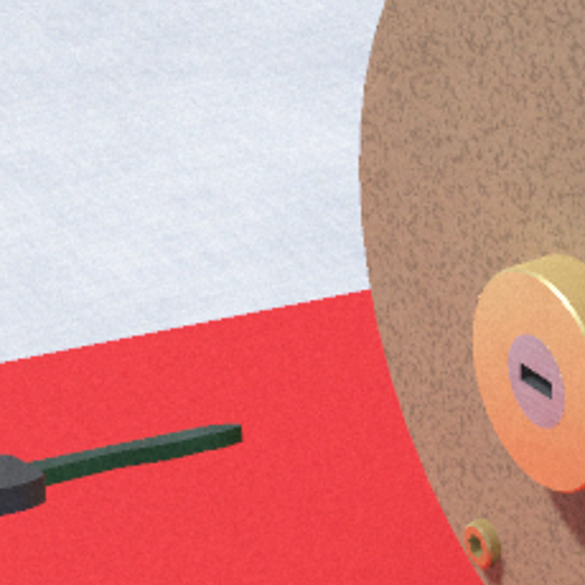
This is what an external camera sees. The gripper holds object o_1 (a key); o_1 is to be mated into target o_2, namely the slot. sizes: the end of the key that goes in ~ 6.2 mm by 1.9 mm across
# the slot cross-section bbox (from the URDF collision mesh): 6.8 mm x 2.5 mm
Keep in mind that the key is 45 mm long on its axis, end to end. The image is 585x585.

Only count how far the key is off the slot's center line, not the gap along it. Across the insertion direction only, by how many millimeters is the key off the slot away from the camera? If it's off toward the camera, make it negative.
+4.7 mm
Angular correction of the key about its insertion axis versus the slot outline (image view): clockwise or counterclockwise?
clockwise
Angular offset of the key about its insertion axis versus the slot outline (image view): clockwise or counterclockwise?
counterclockwise
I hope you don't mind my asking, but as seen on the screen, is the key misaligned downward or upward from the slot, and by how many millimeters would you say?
Upward, 6.0 mm
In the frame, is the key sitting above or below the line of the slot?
Above
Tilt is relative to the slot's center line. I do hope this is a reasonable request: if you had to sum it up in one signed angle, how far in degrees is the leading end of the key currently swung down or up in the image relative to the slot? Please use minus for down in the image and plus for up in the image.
-7°
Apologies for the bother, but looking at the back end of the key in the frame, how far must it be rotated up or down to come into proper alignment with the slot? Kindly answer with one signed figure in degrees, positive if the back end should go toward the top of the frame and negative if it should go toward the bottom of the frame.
-7°
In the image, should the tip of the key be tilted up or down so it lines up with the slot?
up
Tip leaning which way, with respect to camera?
Toward the camera.
